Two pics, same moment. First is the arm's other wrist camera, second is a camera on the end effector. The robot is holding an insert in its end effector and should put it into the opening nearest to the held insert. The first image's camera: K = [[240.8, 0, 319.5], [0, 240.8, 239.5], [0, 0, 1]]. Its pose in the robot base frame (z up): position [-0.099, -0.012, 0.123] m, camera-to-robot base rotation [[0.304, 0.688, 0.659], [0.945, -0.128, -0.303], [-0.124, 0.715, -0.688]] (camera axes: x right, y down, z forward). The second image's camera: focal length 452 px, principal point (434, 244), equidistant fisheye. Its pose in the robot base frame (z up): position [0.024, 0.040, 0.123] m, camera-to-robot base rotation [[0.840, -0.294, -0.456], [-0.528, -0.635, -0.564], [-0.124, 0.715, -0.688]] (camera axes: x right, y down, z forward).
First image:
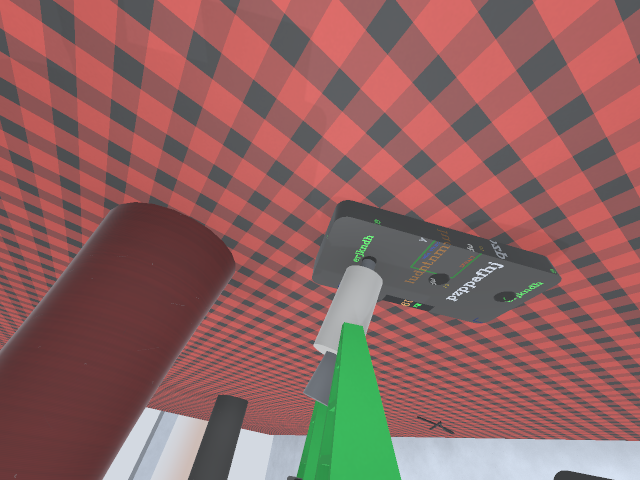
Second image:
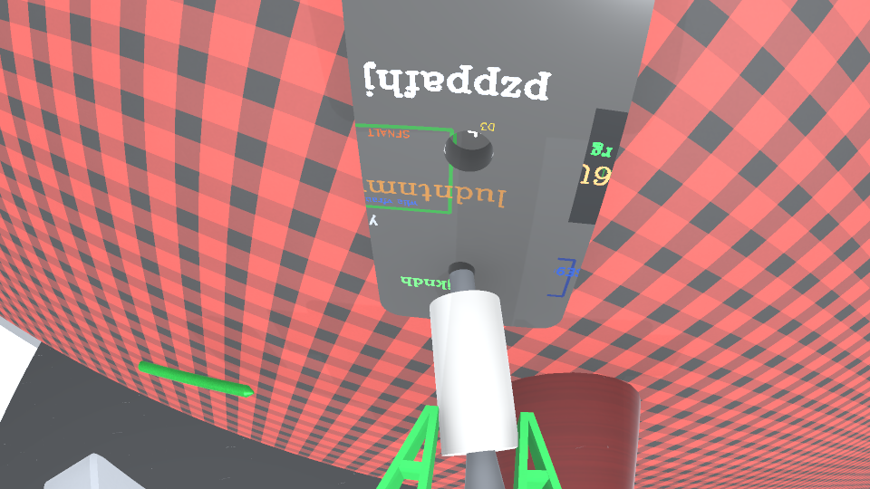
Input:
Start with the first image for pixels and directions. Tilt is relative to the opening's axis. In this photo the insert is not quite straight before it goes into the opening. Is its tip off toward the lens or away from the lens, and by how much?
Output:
Toward the lens, 5°

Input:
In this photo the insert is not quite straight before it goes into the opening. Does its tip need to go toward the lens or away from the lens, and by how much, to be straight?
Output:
Away from the lens, 5°

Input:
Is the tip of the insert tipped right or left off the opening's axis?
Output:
Right

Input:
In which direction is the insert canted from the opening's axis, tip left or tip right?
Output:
Right

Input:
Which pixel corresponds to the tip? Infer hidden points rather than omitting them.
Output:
(369, 262)

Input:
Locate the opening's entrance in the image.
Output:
(369, 260)

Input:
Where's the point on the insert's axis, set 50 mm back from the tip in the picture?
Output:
(320, 391)

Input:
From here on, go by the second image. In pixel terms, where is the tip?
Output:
(461, 274)

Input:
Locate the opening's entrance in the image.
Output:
(461, 271)

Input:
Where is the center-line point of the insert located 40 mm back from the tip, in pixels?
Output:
(481, 457)

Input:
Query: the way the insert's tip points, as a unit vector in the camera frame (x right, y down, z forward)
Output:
[-0.08, -0.87, 0.49]

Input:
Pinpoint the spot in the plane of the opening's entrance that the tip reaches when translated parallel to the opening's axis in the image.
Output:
(461, 271)

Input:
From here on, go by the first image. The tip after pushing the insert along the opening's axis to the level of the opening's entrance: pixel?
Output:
(369, 260)
